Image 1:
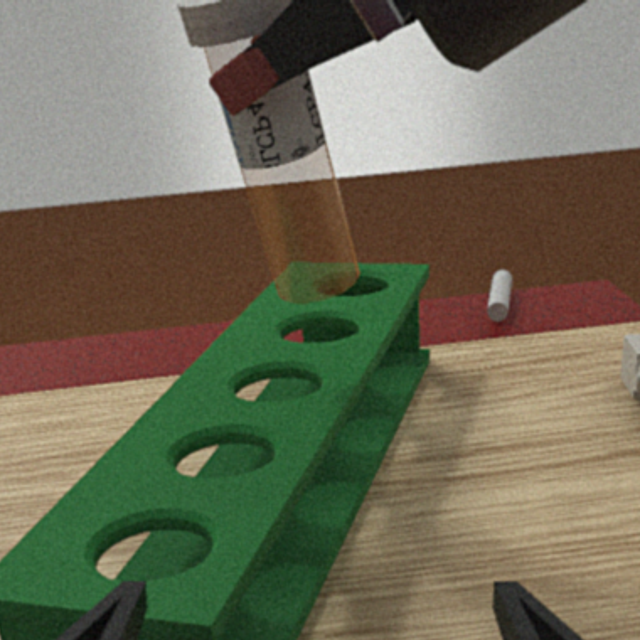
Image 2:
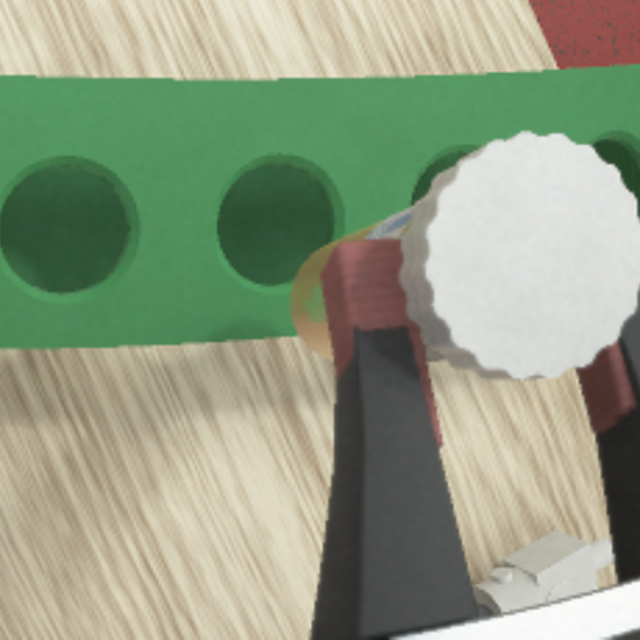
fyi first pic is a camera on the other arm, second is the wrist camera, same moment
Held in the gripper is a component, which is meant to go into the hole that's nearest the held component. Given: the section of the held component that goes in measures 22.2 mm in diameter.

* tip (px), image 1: [319, 285]
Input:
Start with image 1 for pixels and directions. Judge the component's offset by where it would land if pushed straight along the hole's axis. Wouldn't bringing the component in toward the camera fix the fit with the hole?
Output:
No
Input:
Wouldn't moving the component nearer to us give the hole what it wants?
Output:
No
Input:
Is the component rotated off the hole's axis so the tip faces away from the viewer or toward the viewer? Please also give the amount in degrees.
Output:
away, 5.5 deg
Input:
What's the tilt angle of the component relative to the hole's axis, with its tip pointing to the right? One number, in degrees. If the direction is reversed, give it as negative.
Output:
10.9
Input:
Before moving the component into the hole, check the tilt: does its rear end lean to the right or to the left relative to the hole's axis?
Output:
left
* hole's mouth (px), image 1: [277, 380]
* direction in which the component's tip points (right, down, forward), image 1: [0.25, 0.78, 0.58]
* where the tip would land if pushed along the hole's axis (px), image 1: [326, 379]
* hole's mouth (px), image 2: [280, 224]
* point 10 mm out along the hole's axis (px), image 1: [274, 347]
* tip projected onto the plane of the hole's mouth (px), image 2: [291, 290]
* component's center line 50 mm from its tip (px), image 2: [460, 275]
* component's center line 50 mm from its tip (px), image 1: [266, 94]
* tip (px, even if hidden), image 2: [350, 300]
